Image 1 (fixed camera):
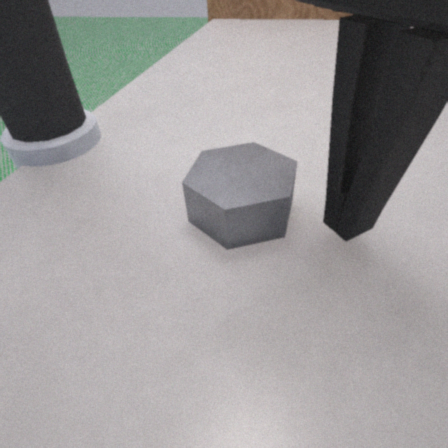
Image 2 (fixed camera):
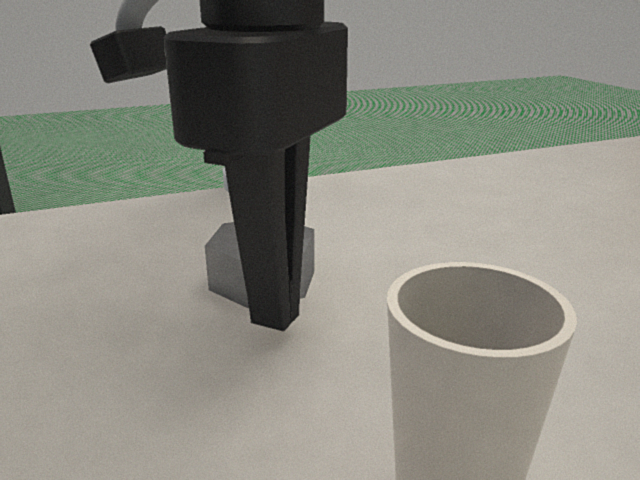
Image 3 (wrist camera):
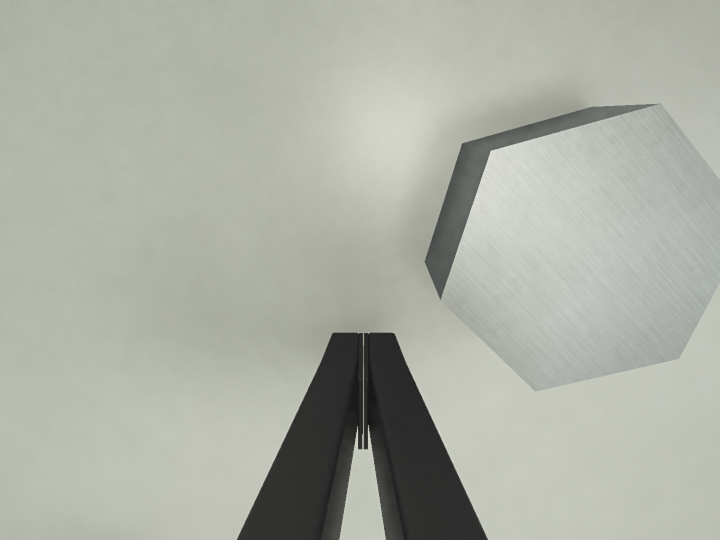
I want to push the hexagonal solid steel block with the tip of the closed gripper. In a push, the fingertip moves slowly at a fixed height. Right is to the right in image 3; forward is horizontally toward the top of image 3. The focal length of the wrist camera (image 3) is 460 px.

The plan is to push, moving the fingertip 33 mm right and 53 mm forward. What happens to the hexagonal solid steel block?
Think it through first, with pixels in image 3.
The push goes from [363, 363] to [471, 210].
In image 3, it goes mostly up.
The center of mass is at [564, 244]. Projected to the push's height, it's at [557, 240].
The push's line passes left of the center of mass.
Pushing up, left of the center of mass, turns it clockwise.
Answer: It slides, and turns clockwise by about 35° (seen from above).

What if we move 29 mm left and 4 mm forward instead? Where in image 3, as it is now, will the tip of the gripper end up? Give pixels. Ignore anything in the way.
[277, 354]
